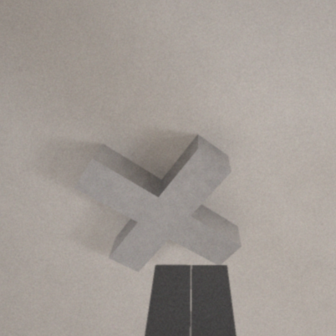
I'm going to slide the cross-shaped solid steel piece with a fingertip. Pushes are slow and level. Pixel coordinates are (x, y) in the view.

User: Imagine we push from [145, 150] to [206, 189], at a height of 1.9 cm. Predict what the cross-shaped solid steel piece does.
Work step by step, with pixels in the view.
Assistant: In the view, it goes mostly right.
The center of mass is at [165, 209]. Projected to the push's height, it's at [164, 214].
The push's line passes above the center of mass.
Pushing right, above the center of mass, turns it clockwise.
Answer: It slides, and turns clockwise by about 30° (seen from above).
